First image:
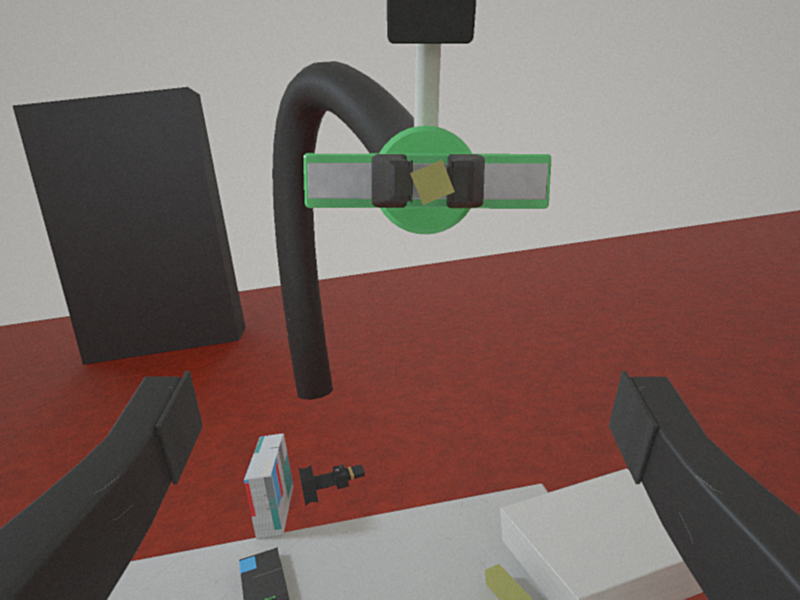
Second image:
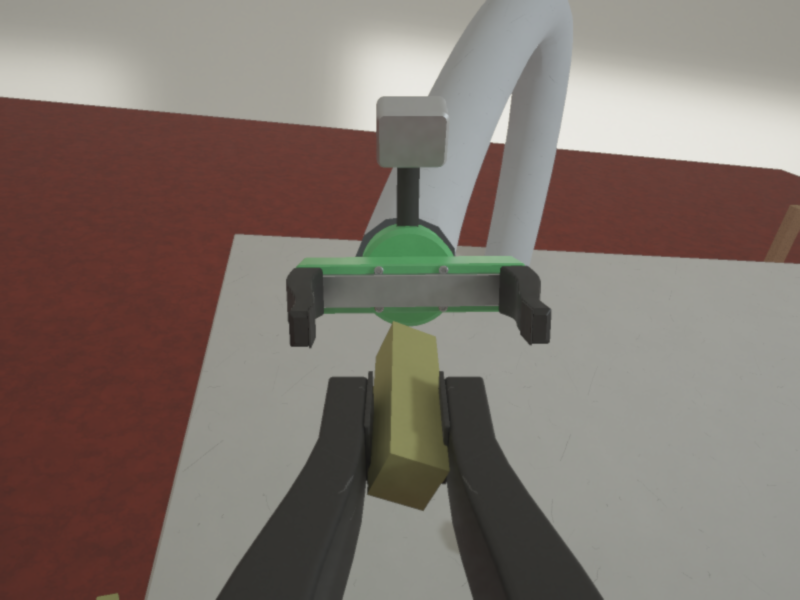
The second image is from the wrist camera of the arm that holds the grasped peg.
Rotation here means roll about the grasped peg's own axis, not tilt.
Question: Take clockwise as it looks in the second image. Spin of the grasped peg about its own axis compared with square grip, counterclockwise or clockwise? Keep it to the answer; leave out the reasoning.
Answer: clockwise
